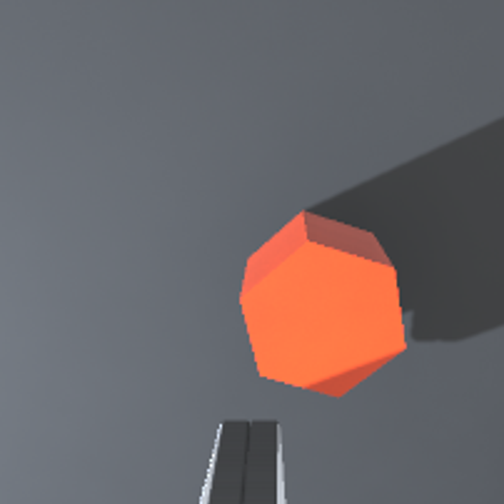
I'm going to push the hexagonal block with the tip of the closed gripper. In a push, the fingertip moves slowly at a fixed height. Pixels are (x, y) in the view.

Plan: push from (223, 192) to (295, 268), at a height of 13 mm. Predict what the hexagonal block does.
It slides along with almost no turn.
